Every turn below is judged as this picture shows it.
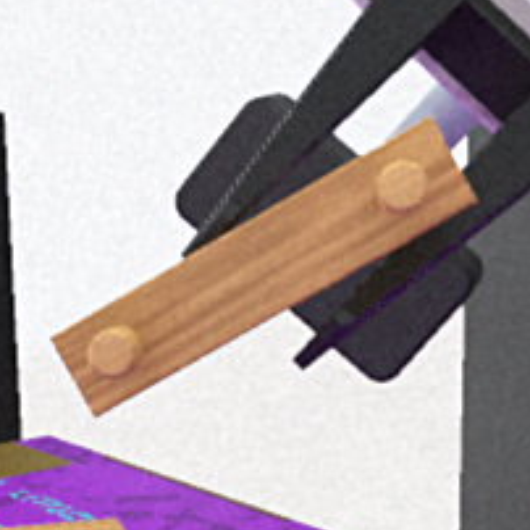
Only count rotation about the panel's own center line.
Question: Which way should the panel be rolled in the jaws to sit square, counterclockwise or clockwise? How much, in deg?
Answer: counterclockwise, 17.3 deg
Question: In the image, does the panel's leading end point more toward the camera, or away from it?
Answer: toward
